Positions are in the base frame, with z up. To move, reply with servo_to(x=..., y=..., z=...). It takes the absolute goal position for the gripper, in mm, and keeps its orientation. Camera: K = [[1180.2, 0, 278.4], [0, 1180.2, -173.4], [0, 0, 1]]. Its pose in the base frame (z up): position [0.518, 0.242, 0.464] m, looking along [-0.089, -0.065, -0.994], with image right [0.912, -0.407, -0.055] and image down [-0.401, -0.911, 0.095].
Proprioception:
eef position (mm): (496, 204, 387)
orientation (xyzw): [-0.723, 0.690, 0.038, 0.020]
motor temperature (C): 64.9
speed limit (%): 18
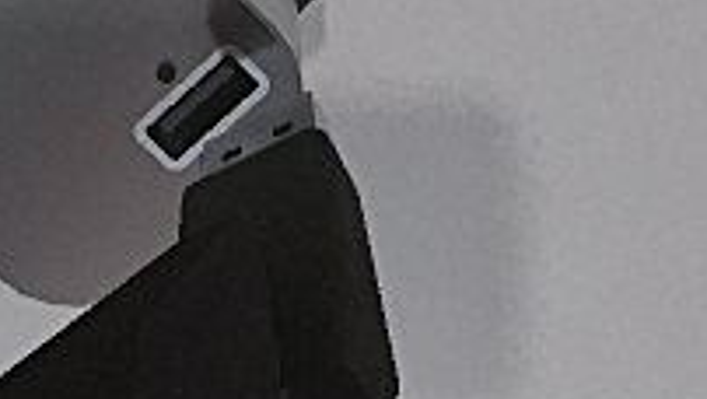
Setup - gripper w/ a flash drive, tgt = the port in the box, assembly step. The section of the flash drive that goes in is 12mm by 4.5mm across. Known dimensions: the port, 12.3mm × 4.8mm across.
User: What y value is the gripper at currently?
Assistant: 204
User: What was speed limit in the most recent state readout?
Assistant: 18%
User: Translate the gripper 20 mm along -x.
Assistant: servo_to(x=476, y=204, z=387)
